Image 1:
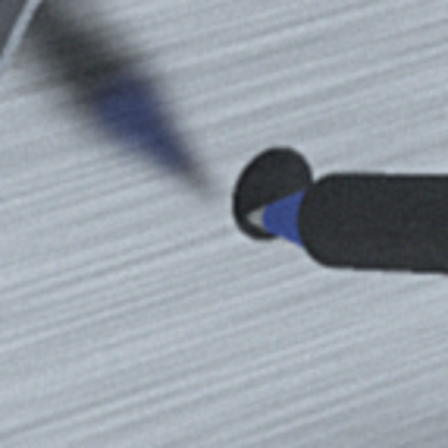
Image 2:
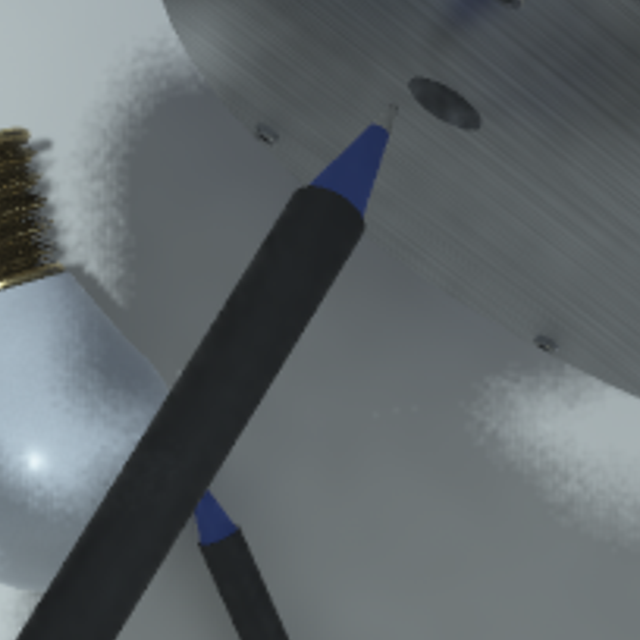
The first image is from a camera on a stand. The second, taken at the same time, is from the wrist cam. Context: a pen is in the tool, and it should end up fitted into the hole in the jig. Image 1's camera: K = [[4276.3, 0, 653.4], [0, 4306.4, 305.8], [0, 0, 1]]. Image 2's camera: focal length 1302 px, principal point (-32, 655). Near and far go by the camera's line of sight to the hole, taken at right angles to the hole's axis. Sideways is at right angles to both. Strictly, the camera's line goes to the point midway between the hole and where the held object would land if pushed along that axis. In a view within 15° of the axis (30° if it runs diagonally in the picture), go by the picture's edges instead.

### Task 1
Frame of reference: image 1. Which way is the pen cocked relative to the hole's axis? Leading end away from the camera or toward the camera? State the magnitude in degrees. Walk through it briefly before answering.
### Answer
Leading end at (253, 217)
30 mm back along its center line: (415, 223)
If it were straight, that would be at (430, 314)
The difference has a component of 45.5 px toward the camera
At about 7.77 px/mm, that's 45.5 / 7.77 = 5.9 mm
Its rear end leans asin(5.9 / 30) = 11° that way, so its leading end points away from the camera
Answer: Away, 11°
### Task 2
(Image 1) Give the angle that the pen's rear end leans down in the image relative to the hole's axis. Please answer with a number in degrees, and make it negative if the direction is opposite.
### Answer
-13
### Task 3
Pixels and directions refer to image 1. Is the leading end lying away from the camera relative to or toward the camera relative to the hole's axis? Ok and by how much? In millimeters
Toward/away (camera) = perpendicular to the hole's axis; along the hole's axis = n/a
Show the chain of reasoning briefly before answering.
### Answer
Image 1: leading end at (253, 217), hole at (272, 194)
Image 2: leading end at (394, 106), hole at (444, 104)
Let g be the gap along the axis, d the offset away from image 1's camera, and s the offset downward in image 1
s ≈ 3.1 mm
In image 1 it looks -0.6 mm out along the axis: 0.64 g + 0.77 d = -0.6
In image 2 it looks 3.1 mm out along the axis: 0.95 g + 0.25 d + 0.2 s = 3.1
Solving: g = 3.6 mm, d = -3.8 mm
Answer: Toward, 3.8 mm
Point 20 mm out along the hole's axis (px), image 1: (387, 255)
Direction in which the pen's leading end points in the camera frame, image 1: [-0.59, -0.03, 0.81]
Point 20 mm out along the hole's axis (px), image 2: (343, 250)
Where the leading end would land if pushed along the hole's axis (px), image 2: (412, 79)
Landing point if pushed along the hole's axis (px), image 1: (233, 206)
